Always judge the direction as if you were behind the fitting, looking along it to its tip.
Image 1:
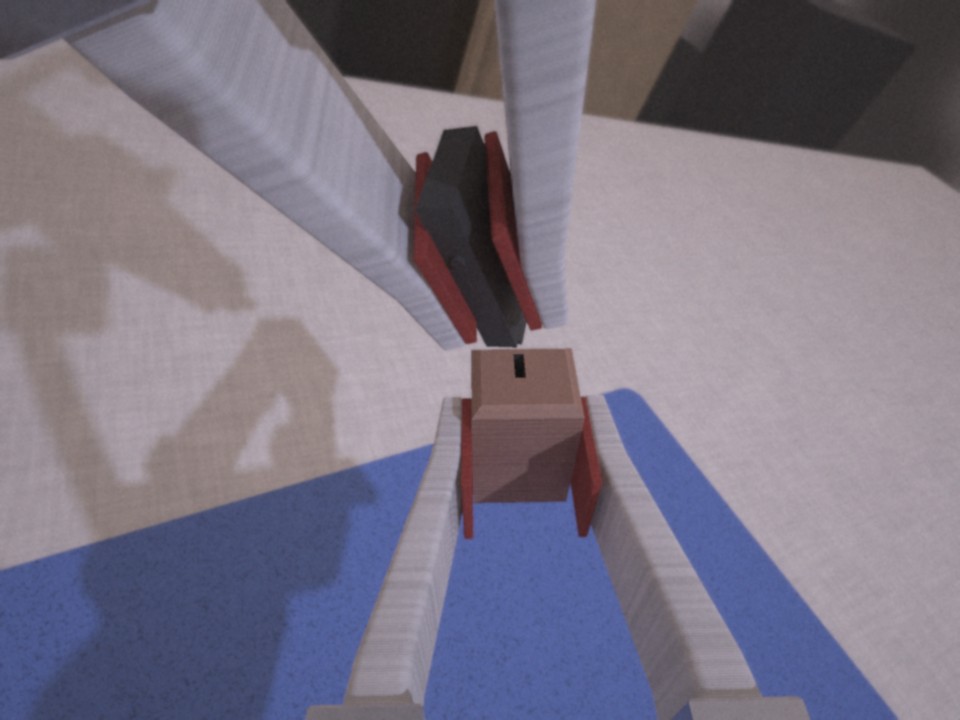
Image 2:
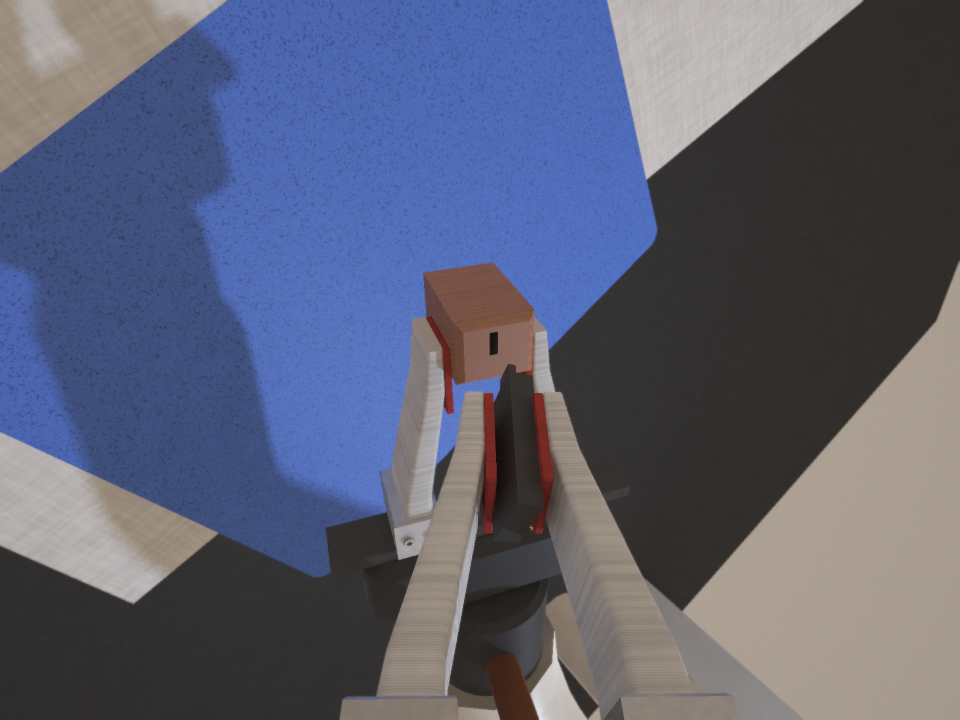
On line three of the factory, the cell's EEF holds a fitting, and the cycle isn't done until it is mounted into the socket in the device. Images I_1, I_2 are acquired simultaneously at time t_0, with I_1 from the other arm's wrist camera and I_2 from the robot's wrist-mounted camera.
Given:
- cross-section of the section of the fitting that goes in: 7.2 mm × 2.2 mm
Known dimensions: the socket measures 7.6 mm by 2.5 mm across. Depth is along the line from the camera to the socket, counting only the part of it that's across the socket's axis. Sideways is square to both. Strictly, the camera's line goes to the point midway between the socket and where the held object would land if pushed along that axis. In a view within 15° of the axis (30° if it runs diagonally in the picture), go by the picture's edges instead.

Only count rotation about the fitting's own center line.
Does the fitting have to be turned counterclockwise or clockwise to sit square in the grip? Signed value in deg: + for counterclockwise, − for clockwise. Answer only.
16

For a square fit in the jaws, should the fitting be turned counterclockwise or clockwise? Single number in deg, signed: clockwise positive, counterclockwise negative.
-16

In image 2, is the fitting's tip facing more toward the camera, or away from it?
Away
